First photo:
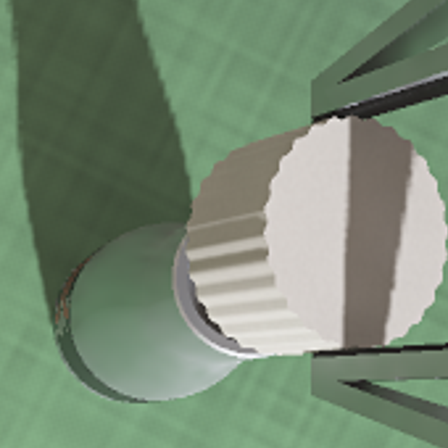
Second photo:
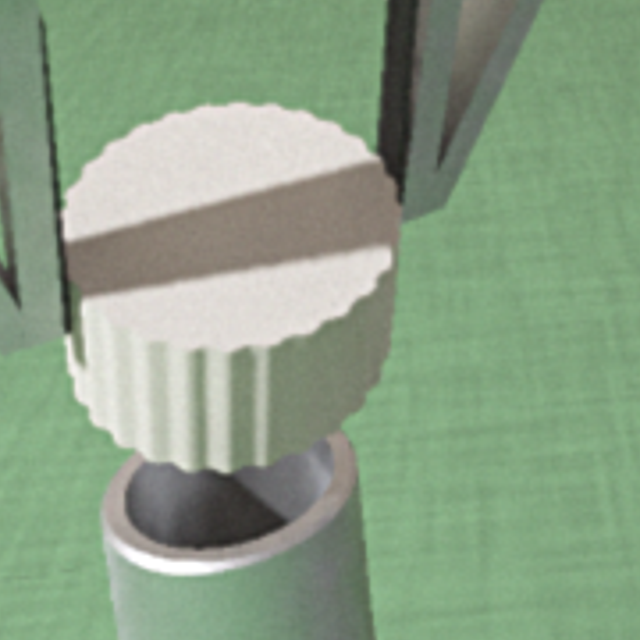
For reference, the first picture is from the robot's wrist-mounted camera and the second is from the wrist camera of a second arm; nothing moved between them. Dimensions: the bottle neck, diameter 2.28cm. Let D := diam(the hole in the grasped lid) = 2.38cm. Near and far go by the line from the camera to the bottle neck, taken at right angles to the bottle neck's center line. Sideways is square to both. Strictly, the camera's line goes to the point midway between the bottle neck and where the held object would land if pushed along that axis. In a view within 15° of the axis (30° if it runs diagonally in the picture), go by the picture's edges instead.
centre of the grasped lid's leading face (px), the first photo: [274, 248]
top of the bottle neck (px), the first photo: [253, 278]
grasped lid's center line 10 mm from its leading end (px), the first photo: [330, 238]
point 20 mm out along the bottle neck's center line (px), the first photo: [306, 257]
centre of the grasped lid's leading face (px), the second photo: [234, 331]
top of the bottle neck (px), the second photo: [230, 477]
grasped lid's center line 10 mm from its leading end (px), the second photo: [234, 253]
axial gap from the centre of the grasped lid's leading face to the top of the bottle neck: 13 mm
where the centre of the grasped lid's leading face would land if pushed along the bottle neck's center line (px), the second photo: [249, 459]
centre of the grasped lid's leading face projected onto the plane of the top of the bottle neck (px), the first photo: [242, 262]

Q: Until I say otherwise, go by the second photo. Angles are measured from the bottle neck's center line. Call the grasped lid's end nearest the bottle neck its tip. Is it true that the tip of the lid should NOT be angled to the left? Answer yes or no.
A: yes

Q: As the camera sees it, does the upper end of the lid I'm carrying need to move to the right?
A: No

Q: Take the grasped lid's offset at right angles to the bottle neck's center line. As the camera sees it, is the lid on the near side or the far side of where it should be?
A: the far side

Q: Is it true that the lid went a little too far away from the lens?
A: Yes

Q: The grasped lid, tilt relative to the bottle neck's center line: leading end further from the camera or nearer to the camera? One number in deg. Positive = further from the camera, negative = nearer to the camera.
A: 21

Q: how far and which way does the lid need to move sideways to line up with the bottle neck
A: 2 mm left

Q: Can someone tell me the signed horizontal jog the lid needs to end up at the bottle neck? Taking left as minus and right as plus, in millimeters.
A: -2 mm

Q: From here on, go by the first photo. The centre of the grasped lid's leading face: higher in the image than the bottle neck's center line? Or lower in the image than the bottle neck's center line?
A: higher

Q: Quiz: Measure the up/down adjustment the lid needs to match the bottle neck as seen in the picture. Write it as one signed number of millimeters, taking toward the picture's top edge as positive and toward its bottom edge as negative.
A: -3 mm

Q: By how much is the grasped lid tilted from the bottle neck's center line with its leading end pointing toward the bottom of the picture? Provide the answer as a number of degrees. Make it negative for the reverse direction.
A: -9

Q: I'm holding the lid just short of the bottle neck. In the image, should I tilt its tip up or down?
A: Down
